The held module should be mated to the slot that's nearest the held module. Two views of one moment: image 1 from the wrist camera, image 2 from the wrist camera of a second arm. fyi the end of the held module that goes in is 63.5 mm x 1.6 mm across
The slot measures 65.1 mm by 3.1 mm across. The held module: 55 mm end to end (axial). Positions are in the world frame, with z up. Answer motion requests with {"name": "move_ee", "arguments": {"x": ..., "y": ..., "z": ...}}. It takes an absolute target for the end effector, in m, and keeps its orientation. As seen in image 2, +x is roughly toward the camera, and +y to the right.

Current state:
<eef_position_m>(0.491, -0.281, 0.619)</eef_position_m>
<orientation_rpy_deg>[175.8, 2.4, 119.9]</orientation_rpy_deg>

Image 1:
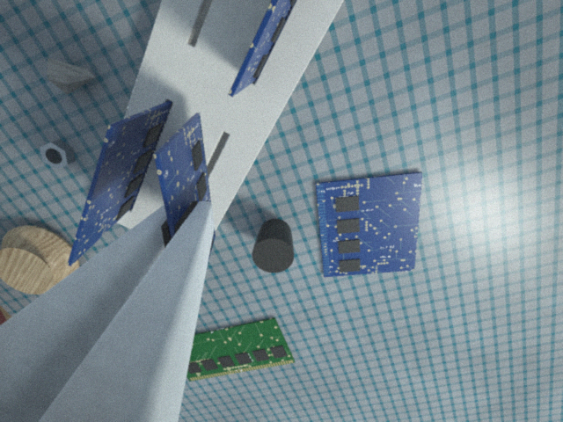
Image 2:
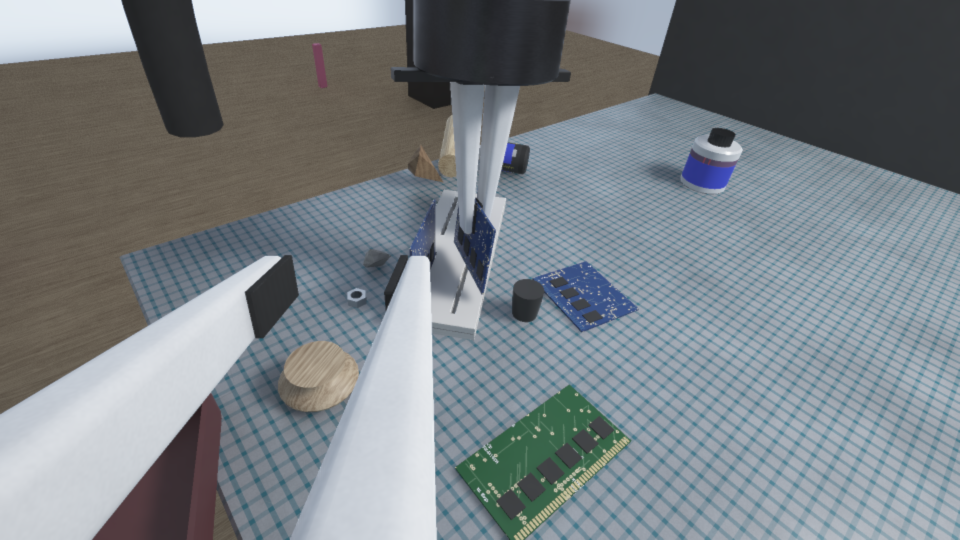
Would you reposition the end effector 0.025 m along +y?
{"name": "move_ee", "arguments": {"x": 0.491, "y": -0.256, "z": 0.619}}
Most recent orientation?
[175.8, 2.4, 119.9]
